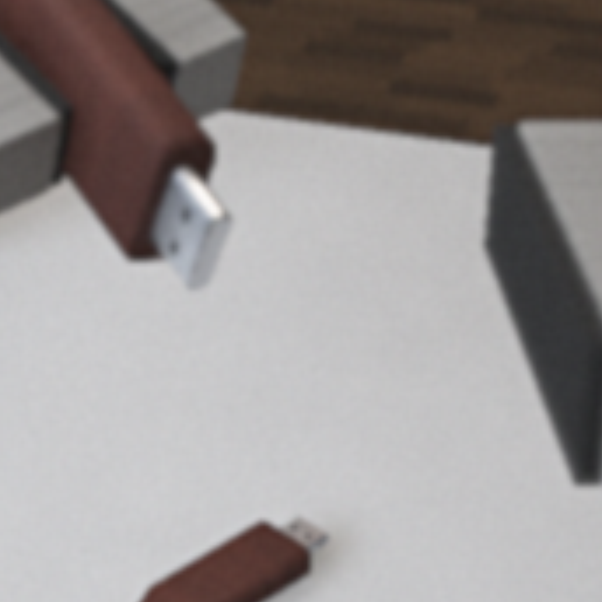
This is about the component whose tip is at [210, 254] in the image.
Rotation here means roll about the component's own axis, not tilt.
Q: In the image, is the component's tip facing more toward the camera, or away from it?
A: Toward

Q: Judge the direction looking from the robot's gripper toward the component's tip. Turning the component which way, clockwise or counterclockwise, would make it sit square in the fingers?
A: Clockwise
